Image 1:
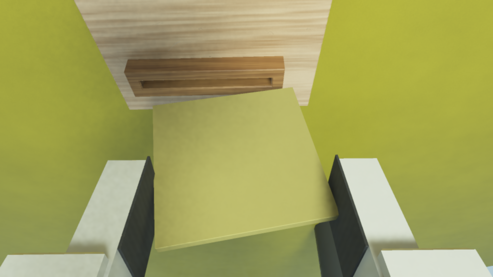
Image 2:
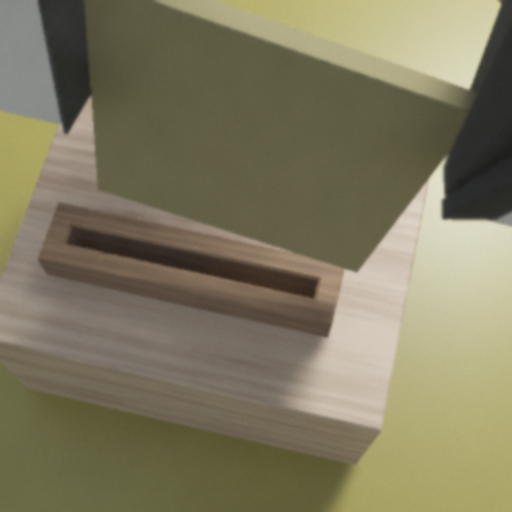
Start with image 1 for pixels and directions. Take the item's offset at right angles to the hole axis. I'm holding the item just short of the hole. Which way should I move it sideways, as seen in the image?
Left.

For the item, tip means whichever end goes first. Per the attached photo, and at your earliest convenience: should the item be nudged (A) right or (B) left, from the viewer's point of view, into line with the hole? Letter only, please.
B

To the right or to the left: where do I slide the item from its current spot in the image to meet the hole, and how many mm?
To the left, 8.1 mm

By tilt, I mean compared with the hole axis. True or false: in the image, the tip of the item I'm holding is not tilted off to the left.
False

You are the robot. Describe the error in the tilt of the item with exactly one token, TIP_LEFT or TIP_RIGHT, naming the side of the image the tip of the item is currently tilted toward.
TIP_LEFT

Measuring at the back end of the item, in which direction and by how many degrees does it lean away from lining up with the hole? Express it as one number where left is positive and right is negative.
-9°

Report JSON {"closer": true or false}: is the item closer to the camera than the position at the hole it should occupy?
{"closer": true}

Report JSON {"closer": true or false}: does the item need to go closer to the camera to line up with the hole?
{"closer": false}

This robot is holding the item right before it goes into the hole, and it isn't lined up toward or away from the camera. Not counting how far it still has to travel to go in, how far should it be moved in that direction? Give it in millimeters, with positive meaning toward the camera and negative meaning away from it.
-5.3 mm
